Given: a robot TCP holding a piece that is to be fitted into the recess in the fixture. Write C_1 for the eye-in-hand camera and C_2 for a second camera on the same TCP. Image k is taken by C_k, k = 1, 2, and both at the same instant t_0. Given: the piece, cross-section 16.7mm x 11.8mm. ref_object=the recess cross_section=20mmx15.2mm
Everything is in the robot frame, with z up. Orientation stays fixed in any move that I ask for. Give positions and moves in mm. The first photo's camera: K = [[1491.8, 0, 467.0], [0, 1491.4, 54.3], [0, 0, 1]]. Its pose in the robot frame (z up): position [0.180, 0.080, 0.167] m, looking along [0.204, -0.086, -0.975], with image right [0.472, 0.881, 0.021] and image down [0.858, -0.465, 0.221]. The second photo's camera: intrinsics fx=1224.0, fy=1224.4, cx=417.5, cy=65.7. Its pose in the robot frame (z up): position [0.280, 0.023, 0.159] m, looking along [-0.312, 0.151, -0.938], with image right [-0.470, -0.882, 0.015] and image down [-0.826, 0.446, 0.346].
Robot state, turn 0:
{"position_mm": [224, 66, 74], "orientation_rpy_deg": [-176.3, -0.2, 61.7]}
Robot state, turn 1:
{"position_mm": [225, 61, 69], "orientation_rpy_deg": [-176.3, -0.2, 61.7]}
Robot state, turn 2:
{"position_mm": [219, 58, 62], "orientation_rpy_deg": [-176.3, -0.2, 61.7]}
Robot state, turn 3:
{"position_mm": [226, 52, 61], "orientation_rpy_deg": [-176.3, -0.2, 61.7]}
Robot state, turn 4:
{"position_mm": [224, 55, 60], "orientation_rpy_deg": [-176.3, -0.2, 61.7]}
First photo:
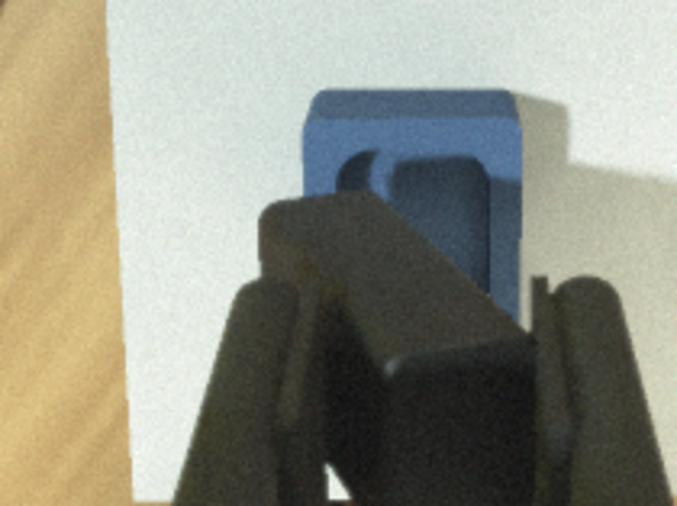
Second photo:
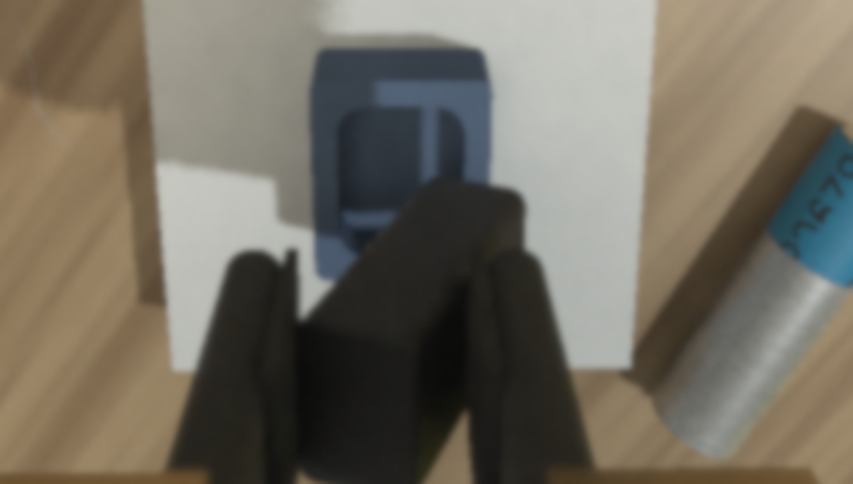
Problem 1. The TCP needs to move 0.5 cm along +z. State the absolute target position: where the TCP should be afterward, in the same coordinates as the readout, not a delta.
[224, 55, 65]
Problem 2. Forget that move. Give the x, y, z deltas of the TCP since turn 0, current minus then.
[0, -11, -14]
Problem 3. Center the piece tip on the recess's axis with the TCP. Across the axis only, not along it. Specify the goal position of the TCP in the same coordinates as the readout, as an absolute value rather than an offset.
[229, 61, 60]
